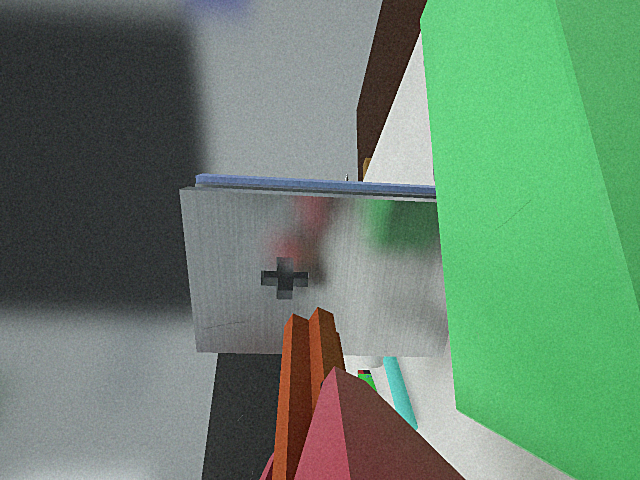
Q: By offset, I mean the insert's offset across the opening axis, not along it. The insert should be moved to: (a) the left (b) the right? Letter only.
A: a
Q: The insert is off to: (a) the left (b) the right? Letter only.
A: b
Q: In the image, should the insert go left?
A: Yes
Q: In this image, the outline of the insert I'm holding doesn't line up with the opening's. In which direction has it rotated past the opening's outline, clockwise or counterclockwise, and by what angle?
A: Clockwise, 26.7°.
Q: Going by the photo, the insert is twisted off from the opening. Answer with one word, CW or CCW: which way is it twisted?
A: CW
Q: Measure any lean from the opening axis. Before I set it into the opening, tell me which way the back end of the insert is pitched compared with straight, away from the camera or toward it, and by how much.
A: Away from the camera by 2.9°
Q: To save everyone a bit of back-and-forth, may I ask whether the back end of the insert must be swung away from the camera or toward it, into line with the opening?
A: Toward
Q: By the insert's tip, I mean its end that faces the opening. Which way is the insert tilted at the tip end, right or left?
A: Left
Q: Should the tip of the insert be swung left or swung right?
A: It should be swung right.
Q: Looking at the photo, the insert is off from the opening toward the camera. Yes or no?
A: No
